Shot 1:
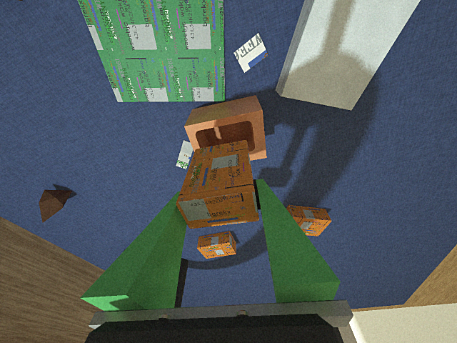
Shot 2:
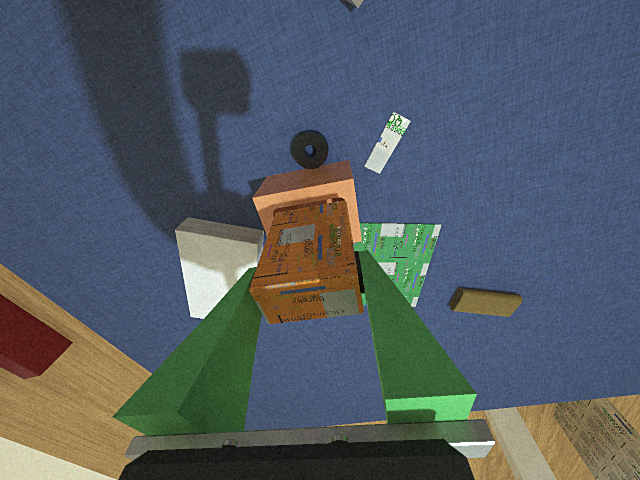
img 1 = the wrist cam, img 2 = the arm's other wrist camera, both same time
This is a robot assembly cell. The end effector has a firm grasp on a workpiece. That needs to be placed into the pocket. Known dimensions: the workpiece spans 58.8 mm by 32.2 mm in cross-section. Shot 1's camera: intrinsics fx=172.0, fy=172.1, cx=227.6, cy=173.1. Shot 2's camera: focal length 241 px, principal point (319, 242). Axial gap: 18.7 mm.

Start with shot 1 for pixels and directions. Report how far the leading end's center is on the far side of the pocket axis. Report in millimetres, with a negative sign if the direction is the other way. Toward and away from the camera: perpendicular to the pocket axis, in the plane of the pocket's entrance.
10

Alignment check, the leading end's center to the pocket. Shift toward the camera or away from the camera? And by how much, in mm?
toward, 10 mm

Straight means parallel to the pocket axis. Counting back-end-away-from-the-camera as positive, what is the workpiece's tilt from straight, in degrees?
-3 degrees

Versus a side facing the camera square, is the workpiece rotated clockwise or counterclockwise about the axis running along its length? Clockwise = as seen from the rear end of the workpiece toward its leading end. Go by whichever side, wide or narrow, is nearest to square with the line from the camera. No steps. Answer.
counterclockwise

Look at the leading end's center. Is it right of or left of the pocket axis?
left
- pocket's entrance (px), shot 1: (225, 141)
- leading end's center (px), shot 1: (223, 156)
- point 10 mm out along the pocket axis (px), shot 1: (225, 145)
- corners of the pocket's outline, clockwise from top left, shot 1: (193, 131), (251, 119), (255, 150), (204, 159)
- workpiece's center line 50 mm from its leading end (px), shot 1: (221, 185)
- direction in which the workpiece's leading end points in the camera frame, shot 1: [0.02, -0.59, 0.81]
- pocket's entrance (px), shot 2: (312, 222)
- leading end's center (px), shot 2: (314, 223)
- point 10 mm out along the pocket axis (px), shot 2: (311, 228)
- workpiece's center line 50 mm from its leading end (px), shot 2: (311, 263)
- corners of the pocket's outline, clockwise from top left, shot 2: (270, 209), (345, 196), (351, 235), (283, 245)
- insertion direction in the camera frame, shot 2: [0.04, -0.56, 0.83]
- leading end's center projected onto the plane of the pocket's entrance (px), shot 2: (315, 213)
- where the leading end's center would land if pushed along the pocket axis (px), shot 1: (223, 148)
